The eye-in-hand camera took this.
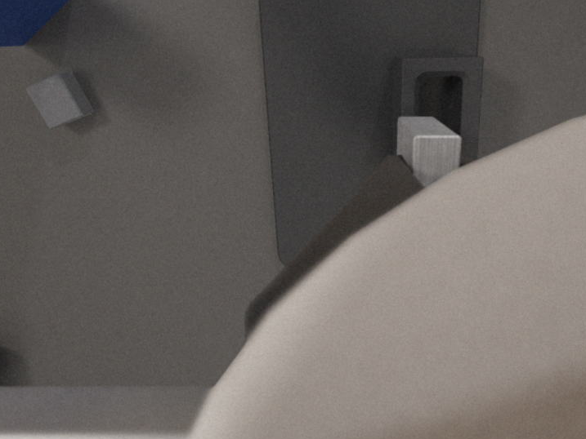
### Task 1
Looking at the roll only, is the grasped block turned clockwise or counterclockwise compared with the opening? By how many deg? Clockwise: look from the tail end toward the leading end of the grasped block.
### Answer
Clockwise, 1°
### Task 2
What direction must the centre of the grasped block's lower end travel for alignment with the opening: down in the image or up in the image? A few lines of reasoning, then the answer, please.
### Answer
Leading end at (413, 173), opening at (440, 136)
Gap along the axis ≈ 14.1 mm
Pushed straight in, it lands at (408, 162)
Its miss has a component of 26.5 px down in the image
Scale that way ≈ 2.64 px/mm
Offset = 26.5 / 2.64 = 10.0 mm
Final answer: Up
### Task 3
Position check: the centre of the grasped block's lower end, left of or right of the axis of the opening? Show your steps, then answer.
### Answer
Leading end at (413, 173), opening at (440, 136)
Gap along the axis ≈ 14.1 mm
Pushed straight in, it lands at (408, 162)
Its miss has a component of 30.7 px left
Scale that way ≈ 2.71 px/mm
Offset = 30.7 / 2.71 = 11.3 mm
Final answer: Left
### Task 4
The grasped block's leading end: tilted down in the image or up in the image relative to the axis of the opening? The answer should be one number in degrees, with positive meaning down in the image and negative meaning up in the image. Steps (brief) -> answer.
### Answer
Leading end at (413, 173)
10 mm back along its center line: (418, 181)
If it were straight, that would be at (418, 182)
The difference has a component of 1.2 px up in the image
At about 2.96 px/mm, that's 1.2 / 2.96 = 0.4 mm
Its tail end leans asin(0.4 / 10) = 2° that way, so its leading end points down in the image
Final answer: 2
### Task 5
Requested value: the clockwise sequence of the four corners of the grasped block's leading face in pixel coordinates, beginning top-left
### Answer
(397, 116), (434, 116), (429, 226), (394, 226)
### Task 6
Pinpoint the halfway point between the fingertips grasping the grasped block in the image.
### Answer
(421, 176)
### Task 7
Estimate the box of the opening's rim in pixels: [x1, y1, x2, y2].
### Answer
[417, 76, 464, 191]
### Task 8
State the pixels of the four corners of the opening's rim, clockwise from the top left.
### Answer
(420, 77), (464, 76), (458, 190), (417, 191)
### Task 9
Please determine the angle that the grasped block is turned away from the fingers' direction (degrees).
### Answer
0°
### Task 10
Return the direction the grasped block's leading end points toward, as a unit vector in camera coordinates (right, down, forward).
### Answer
[0.00, -0.27, 0.96]
